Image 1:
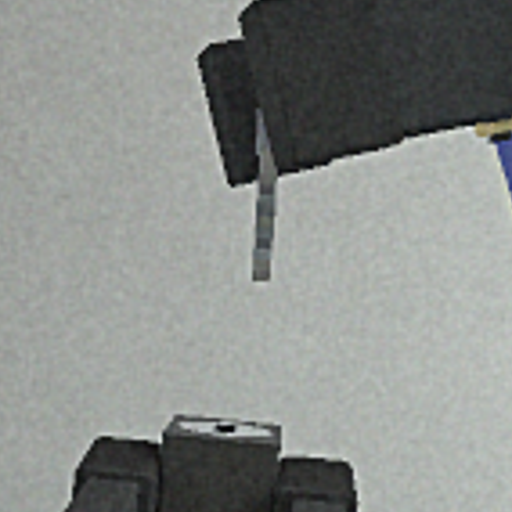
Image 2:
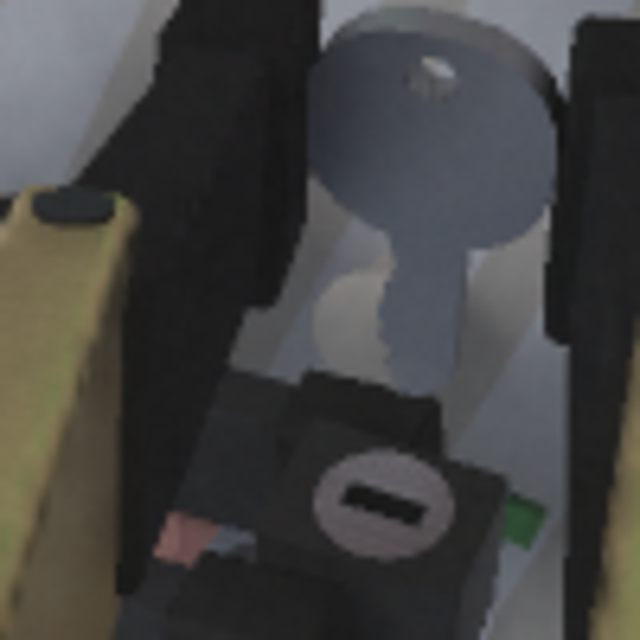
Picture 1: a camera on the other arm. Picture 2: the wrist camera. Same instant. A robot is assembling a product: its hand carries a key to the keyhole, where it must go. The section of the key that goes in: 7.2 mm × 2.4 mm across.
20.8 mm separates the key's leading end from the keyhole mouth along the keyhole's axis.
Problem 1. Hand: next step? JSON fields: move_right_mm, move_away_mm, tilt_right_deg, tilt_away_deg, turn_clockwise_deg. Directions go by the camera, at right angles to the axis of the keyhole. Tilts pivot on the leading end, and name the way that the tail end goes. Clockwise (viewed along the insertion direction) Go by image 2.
{"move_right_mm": -1.9, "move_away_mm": 3.6, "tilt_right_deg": -1, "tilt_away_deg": -2, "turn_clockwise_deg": 4}
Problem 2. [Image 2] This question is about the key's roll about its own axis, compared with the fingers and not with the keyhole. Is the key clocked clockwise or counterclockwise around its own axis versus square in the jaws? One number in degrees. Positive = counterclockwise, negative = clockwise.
-11
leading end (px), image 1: [260, 281]
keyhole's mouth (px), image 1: [225, 428]
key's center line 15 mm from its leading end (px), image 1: [268, 175]
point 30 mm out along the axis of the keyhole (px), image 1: [246, 213]
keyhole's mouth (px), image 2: [383, 504]
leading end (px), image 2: [412, 385]
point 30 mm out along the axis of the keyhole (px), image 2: [396, 280]
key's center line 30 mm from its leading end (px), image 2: [435, 112]
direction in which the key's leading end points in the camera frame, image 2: [-0.09, 0.82, 0.56]
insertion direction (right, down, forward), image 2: [-0.08, 0.81, 0.59]
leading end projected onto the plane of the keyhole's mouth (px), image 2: [402, 534]
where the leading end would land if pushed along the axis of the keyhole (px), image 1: [245, 428]
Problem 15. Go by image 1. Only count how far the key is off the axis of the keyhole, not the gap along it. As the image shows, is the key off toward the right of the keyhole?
Yes
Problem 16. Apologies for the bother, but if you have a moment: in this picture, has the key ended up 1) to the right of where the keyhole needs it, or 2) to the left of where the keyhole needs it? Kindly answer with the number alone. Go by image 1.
1
